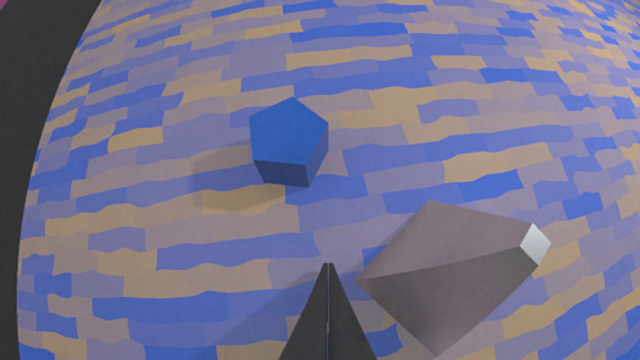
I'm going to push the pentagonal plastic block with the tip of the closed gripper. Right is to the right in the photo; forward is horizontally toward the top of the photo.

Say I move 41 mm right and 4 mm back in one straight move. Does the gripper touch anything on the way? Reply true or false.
true

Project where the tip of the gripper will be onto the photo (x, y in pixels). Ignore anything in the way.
(412, 272)

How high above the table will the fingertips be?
4 mm
